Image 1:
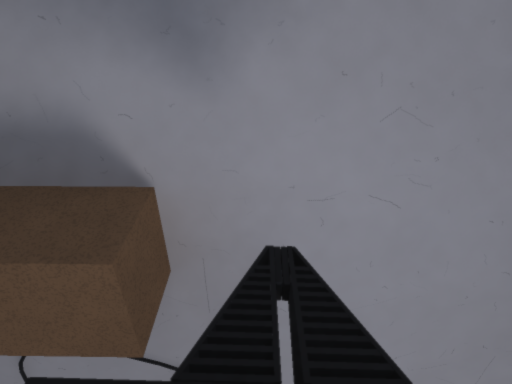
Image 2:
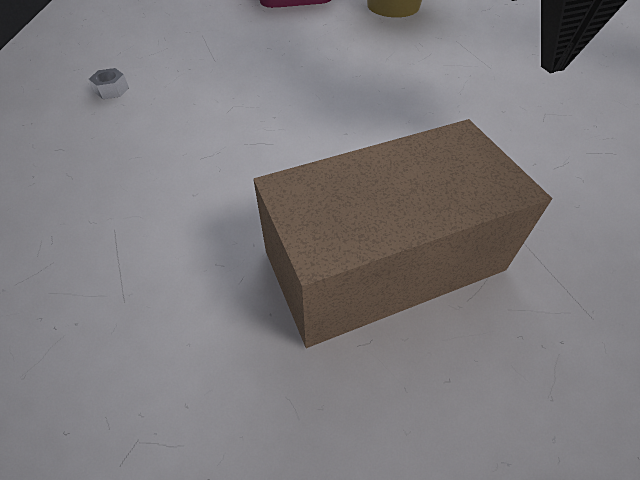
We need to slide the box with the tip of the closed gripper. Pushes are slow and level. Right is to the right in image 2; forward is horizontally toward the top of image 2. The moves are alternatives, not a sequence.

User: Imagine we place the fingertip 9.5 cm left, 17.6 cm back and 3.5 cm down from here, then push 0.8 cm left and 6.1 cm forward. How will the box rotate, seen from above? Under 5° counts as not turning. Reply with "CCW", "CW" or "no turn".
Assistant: no turn

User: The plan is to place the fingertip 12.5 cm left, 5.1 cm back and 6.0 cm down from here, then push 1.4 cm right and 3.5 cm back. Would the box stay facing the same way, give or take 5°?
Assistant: Yes.

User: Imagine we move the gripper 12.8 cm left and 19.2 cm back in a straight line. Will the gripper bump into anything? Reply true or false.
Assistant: false
